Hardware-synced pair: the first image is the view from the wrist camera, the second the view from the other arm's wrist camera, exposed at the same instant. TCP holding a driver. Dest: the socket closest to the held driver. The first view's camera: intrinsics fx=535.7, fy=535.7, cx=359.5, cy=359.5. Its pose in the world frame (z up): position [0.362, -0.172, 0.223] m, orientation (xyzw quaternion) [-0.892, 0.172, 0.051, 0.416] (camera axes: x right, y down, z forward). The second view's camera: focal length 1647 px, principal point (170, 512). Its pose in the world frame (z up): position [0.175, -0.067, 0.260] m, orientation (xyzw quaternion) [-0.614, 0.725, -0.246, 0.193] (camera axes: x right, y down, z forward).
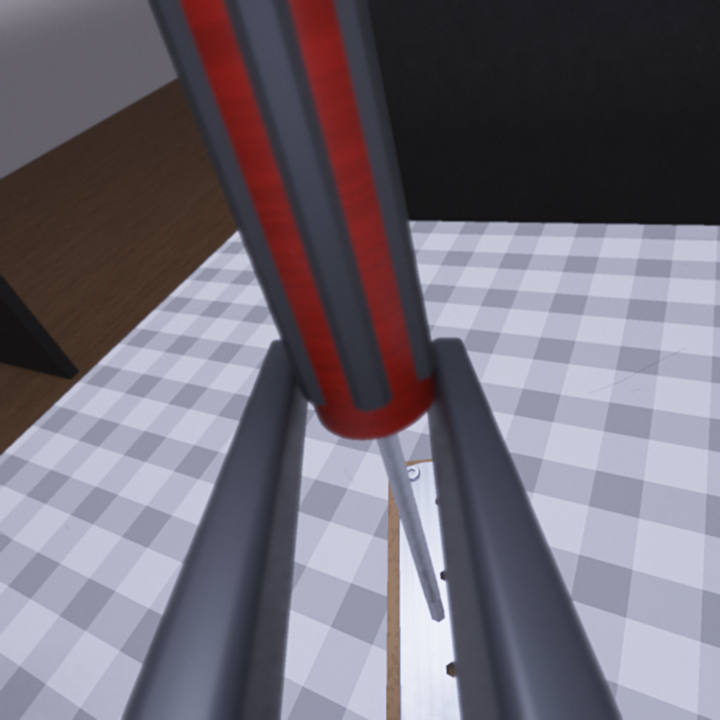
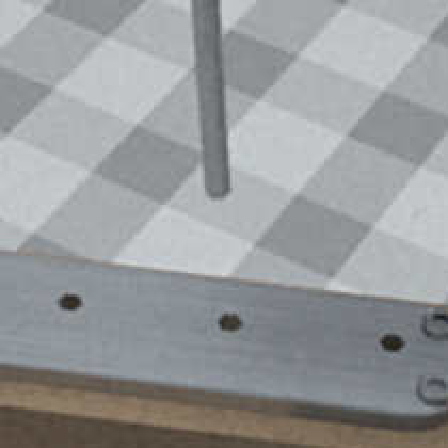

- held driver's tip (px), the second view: (218, 192)
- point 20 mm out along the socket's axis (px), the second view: (236, 237)
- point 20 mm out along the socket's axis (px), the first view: (443, 643)
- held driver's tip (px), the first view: (438, 615)
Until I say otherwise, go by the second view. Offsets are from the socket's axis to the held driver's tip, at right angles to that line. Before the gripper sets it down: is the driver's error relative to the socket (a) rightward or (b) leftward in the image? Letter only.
b
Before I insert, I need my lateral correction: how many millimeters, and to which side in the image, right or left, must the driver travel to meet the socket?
3.4 mm, right
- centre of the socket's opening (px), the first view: (452, 669)
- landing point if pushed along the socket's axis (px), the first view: (452, 656)
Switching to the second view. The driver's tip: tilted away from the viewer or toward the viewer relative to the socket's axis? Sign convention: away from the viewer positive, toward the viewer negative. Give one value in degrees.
0
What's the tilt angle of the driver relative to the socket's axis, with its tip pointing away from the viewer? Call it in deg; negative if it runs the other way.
0
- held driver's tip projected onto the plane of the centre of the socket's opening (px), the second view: (210, 319)
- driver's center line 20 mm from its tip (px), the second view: (211, 90)
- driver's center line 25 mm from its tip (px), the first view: (422, 560)
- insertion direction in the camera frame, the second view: [-0.02, 0.59, 0.80]
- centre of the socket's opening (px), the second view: (230, 322)
